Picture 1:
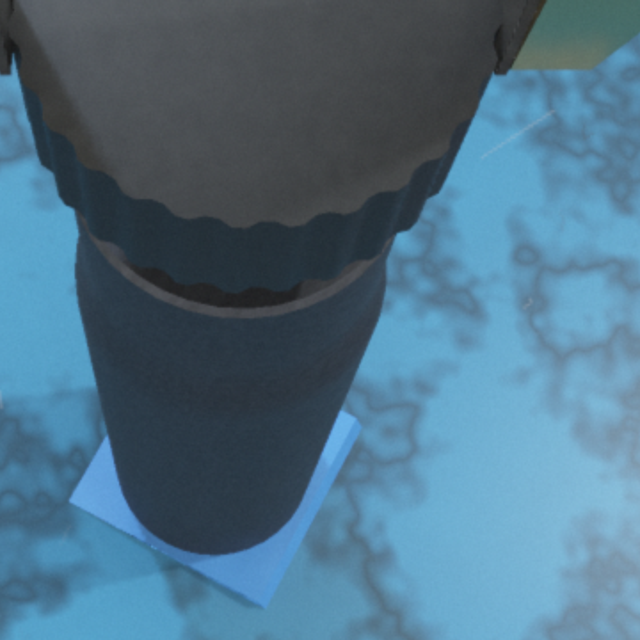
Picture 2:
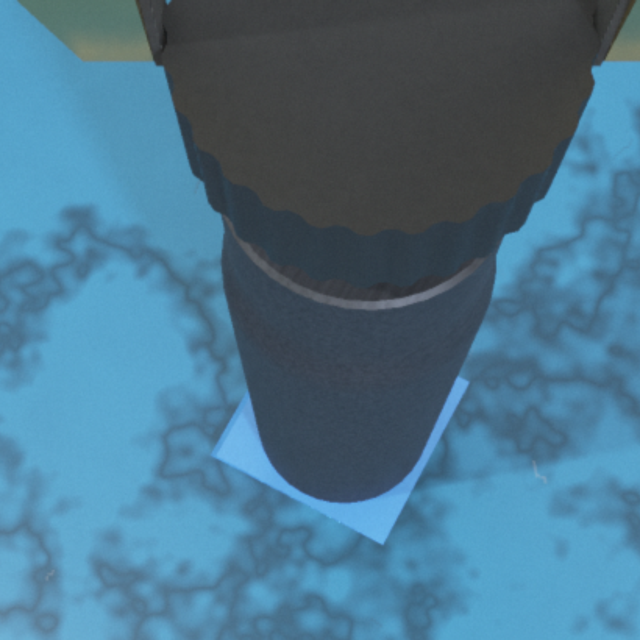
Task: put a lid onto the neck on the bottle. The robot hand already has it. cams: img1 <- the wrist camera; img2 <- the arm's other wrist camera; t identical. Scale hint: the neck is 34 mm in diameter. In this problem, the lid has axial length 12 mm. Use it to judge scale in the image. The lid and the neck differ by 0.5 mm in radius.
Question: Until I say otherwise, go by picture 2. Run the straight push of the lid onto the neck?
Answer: Yes. It's lined up and straight, so push it straight on.
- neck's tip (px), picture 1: (241, 149)
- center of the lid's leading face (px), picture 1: (246, 86)
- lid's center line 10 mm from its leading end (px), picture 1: (253, 13)
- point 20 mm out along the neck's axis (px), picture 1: (252, 20)
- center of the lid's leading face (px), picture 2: (373, 104)
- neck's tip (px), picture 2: (368, 160)
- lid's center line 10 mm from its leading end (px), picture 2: (379, 43)
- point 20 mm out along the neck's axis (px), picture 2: (378, 51)
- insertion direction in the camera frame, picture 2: [0.00, 0.19, 0.98]
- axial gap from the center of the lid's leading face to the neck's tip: 11.0 mm
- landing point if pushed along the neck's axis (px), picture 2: (368, 158)
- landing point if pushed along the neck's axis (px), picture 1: (240, 151)
